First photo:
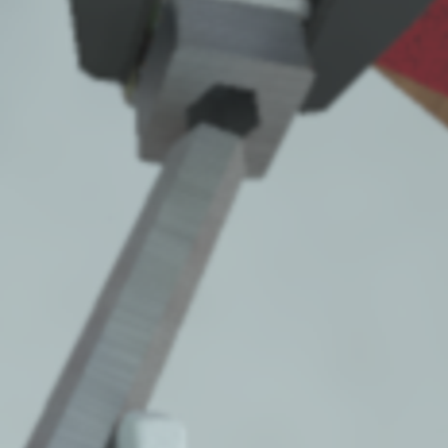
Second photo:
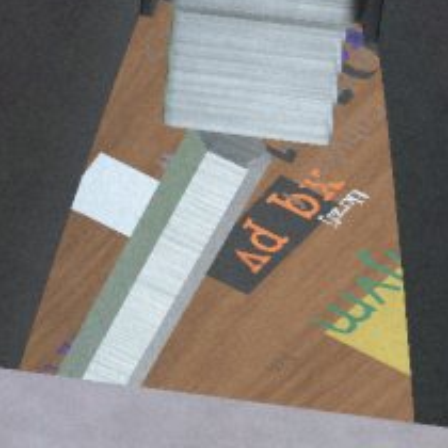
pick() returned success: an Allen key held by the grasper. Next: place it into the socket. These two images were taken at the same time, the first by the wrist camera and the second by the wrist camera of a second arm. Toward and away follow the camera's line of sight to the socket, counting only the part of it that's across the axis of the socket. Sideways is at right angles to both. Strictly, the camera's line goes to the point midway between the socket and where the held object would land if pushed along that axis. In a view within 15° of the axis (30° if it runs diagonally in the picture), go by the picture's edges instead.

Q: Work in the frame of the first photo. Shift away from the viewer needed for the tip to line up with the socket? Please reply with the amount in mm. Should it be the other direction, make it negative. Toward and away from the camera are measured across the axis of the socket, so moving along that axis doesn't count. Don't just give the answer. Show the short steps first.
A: The first photo: tip at (210, 155), socket at (222, 117)
The second photo: tip at (234, 136), socket at (249, 101)
Let g be the gap along the axis, d the offset away from the first photo's camera, and s the offset to the right in the first photo
s ≈ -2.0 mm
In the first photo it looks 4.1 mm out along the axis: 0.58 g + 0.82 d + 0.01 s = 4.1
In the second photo it looks 4.0 mm out along the axis: 0.9 g - 0.38 d + 0.2 s = 4.0
Solving: g = 5.4 mm, d = 1.2 mm
Answer: -1.2
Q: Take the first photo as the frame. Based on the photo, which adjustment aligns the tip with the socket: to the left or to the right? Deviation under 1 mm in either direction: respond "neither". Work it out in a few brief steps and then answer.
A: Tip at (210, 155), socket at (222, 117)
Gap along the axis ≈ 5.4 mm
Pushed straight in, it lands at (207, 129)
Its miss has a component of 16.4 px to the left
Scale that way ≈ 8.15 px/mm
Offset = 16.4 / 8.15 = 2.0 mm
Answer: Right
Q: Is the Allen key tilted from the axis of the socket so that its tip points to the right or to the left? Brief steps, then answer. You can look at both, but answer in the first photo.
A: Tip at (210, 155)
30 mm back along its center line: (137, 316)
If it were straight, that would be at (234, 323)
The difference has a component of 94.8 px to the left
At about 9.26 px/mm, that's 94.8 / 9.26 = 10.2 mm
Its back end leans asin(10.2 / 30) = 20° that way, so its tip points to the right
Answer: Right
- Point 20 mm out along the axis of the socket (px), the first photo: (237, 219)
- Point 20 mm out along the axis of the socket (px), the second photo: (231, 259)
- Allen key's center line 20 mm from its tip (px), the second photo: (163, 263)
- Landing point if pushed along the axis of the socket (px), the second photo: (239, 92)
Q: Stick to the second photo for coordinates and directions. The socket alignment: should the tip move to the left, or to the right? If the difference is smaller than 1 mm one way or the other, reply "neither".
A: Right
